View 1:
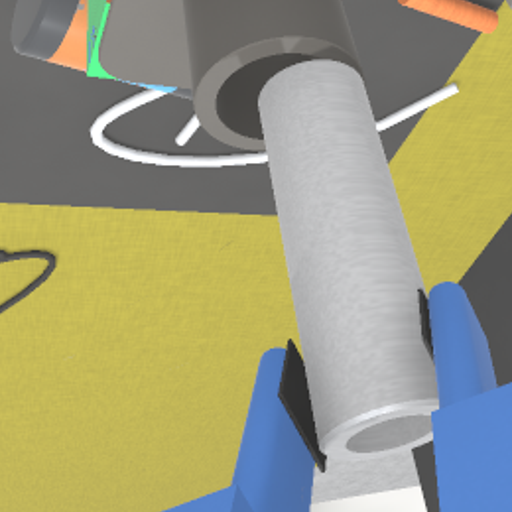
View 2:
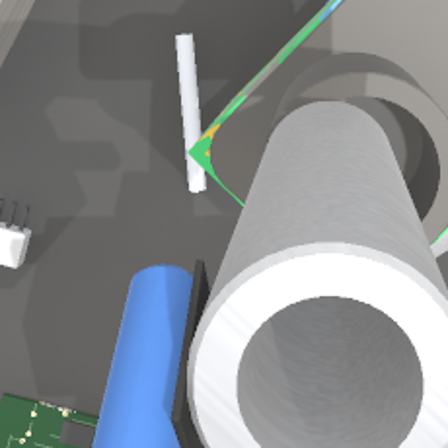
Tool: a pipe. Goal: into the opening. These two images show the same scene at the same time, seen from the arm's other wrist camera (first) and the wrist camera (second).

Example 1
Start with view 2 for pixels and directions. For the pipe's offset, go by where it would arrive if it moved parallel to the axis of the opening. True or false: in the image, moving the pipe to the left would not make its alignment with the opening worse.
False
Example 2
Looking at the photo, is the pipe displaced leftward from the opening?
Yes
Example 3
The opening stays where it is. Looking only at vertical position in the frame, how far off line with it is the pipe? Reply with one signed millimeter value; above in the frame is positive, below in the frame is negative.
+2.2 mm
